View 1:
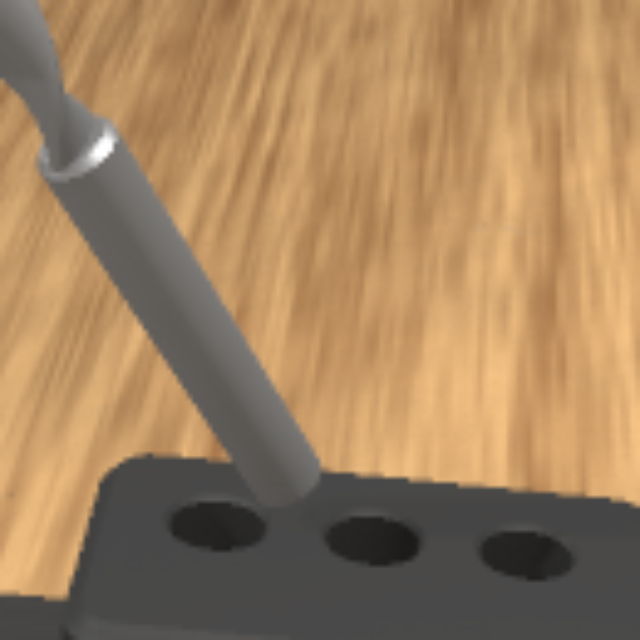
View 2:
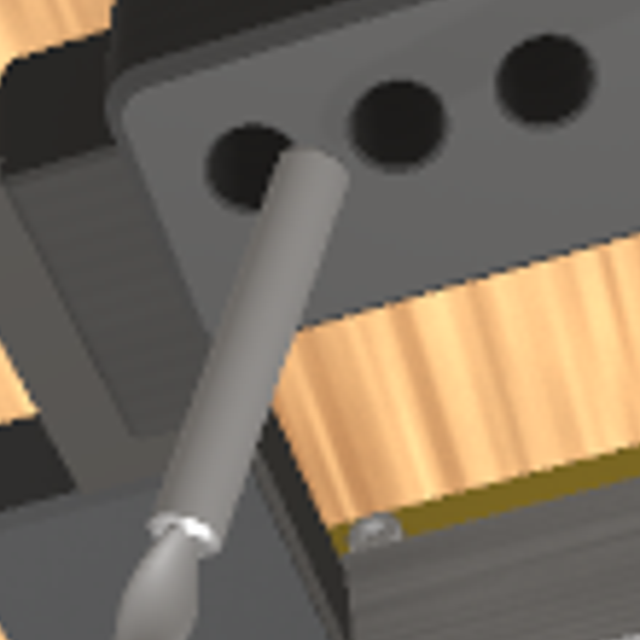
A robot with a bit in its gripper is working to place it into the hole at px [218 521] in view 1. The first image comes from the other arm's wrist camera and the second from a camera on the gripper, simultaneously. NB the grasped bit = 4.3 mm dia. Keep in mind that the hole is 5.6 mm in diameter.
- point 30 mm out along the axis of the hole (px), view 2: (258, 468)
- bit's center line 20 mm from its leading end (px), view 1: (128, 229)
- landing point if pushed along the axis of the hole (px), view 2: (314, 141)

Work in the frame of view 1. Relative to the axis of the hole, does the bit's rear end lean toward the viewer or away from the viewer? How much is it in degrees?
18° toward

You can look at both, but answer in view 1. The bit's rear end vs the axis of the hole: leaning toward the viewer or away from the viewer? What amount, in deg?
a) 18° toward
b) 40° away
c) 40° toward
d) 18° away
a
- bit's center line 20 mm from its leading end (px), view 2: (213, 453)
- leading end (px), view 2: (315, 164)
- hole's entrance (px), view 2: (254, 170)

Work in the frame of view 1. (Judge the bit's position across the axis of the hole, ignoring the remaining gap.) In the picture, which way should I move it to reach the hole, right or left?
left
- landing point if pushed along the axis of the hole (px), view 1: (288, 522)
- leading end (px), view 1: (290, 482)

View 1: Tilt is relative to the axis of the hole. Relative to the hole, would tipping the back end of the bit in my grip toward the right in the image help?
Yes

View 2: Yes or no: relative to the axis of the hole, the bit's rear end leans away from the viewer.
yes

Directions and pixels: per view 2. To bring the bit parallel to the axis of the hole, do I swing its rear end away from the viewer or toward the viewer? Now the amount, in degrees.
25° toward
